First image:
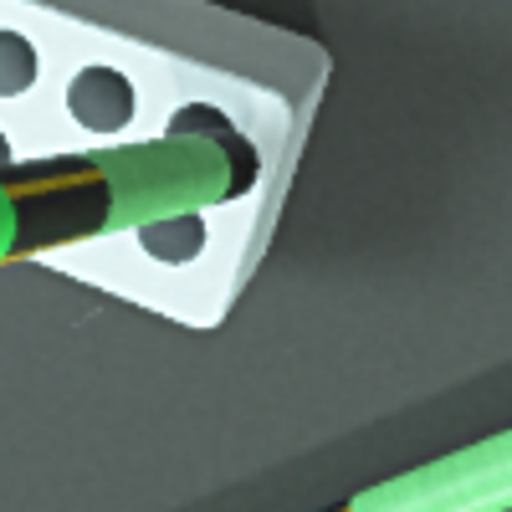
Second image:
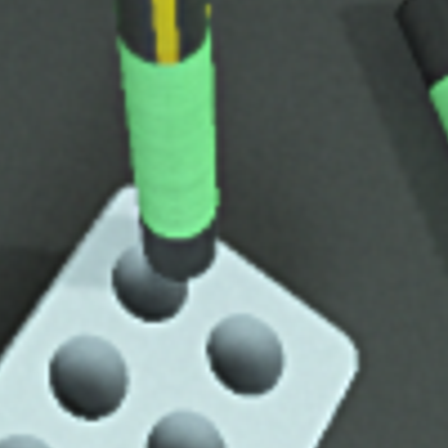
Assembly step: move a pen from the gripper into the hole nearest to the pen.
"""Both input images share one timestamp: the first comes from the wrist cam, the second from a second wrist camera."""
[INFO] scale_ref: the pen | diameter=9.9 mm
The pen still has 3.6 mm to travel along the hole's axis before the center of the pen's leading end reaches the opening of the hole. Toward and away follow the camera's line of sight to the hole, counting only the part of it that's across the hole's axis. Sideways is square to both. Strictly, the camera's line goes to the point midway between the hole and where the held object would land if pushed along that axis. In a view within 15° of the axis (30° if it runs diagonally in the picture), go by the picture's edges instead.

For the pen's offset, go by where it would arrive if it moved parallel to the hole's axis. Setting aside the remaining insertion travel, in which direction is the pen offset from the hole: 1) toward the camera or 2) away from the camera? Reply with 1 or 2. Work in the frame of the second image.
2
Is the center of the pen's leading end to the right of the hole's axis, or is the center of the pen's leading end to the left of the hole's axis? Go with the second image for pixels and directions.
right
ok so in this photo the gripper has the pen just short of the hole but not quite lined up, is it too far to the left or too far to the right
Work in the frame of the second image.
too far to the right
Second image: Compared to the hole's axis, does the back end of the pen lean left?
yes
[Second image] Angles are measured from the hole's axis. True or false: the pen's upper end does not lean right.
true
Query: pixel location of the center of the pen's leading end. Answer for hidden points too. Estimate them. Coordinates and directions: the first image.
(225, 164)
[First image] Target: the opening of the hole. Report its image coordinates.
(200, 138)
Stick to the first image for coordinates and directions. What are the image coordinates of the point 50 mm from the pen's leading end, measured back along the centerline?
(99, 191)
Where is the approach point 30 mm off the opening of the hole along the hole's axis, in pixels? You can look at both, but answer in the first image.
(140, 210)
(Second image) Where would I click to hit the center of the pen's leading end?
(180, 246)
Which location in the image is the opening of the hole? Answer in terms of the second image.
(150, 282)
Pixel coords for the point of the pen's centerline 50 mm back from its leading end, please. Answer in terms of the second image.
(166, 66)
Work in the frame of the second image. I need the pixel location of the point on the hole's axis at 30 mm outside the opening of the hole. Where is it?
(204, 191)
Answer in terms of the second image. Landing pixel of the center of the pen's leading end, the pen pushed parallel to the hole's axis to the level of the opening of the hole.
(174, 257)
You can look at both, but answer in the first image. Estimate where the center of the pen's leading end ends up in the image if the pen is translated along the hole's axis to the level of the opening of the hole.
(232, 155)
